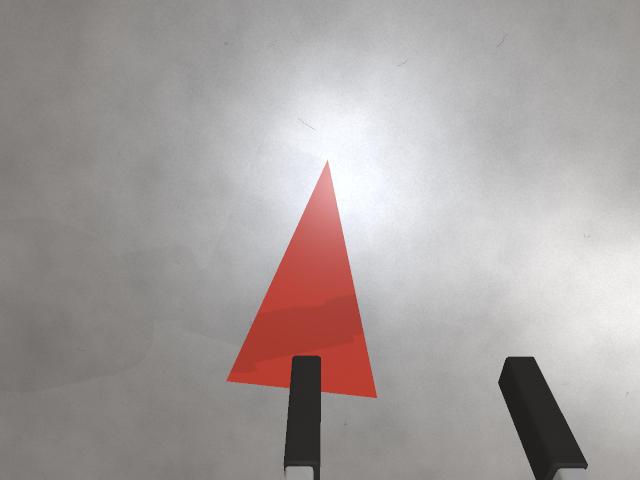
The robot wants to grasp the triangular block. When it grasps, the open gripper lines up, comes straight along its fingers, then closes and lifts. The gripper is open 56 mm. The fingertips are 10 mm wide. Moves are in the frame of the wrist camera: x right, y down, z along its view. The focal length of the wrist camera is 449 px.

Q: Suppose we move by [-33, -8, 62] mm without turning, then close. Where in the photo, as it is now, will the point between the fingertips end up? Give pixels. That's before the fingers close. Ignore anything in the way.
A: [308, 312]

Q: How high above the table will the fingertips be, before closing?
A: 7 mm

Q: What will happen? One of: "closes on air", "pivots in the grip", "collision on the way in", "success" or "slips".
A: collision on the way in

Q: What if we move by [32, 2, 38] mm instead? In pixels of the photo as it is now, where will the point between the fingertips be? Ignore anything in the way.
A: [472, 346]

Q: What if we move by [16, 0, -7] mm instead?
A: [470, 375]

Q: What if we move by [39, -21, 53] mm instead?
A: [477, 286]

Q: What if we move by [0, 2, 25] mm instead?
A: [397, 355]

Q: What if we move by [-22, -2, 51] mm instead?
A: [335, 329]
